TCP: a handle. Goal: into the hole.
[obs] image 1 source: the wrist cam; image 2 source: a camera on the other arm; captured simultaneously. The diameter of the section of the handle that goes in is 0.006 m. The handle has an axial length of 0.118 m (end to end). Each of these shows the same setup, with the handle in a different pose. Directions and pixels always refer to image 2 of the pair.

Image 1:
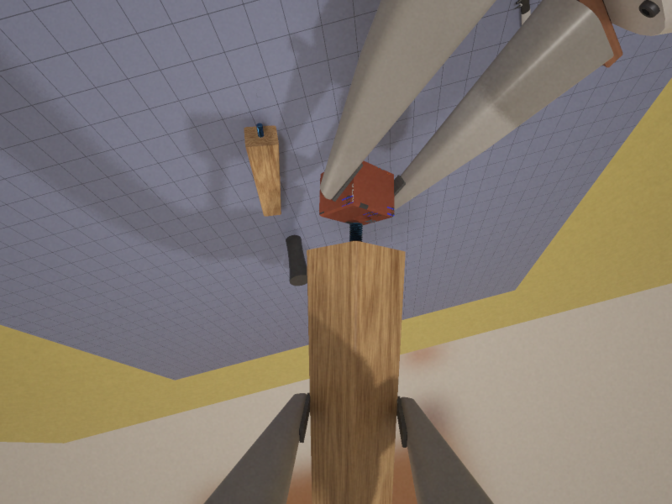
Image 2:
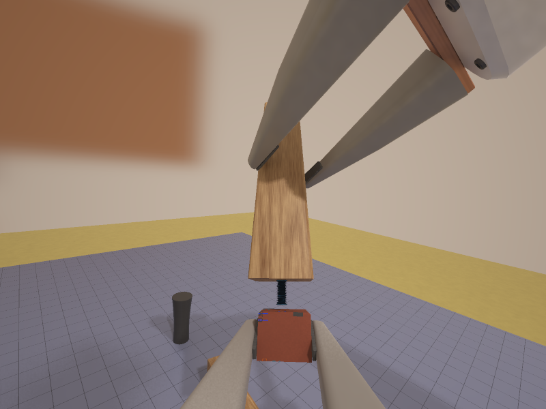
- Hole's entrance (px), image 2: (277, 310)

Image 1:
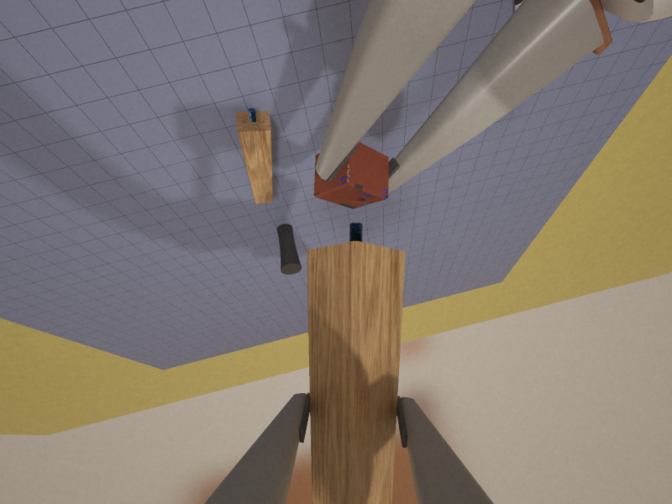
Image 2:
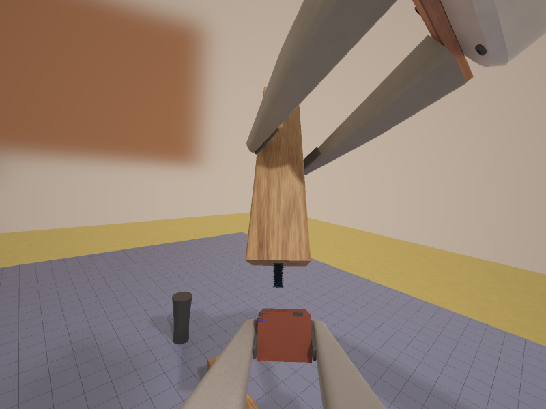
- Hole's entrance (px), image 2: (277, 310)

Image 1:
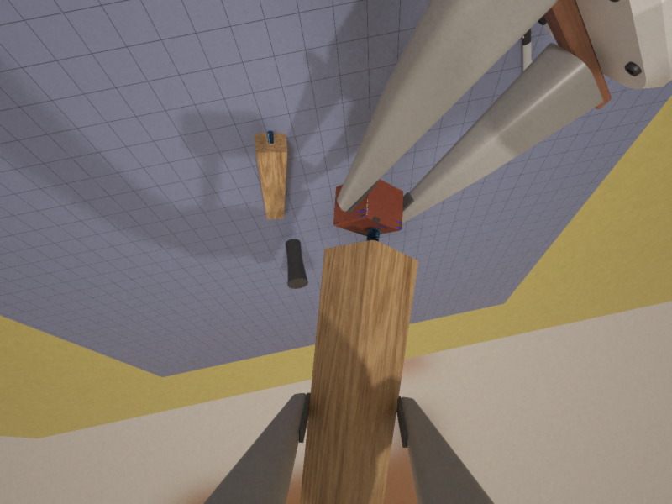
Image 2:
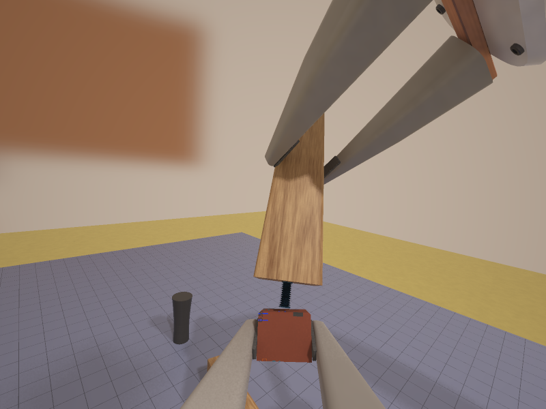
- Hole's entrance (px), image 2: (277, 310)

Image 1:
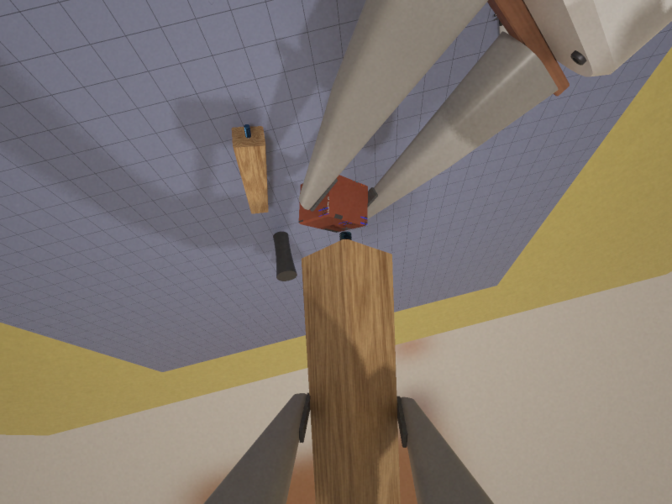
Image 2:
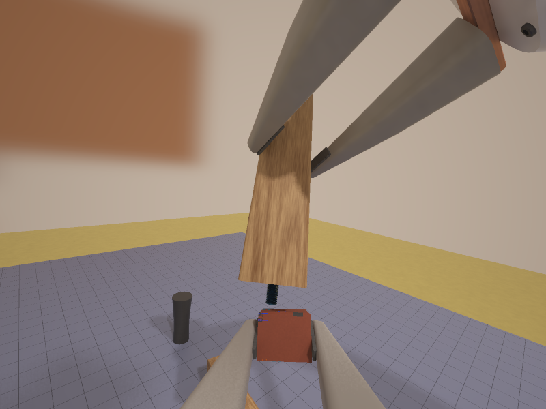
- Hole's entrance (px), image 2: (277, 310)

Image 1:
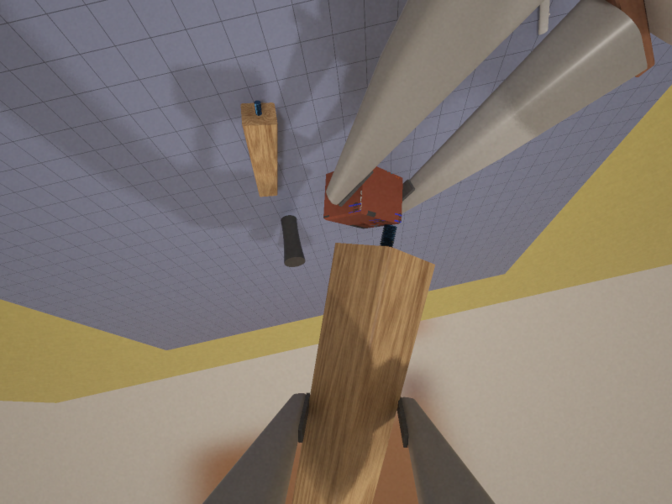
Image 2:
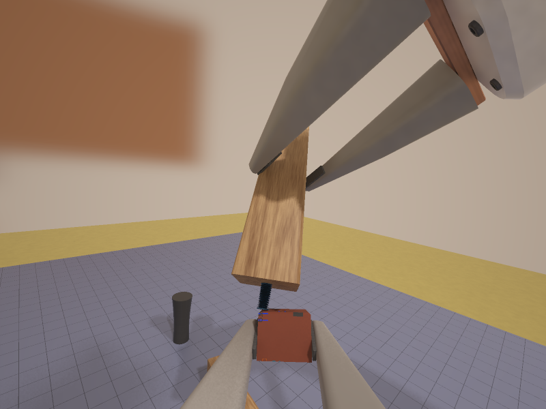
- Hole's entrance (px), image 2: (277, 310)
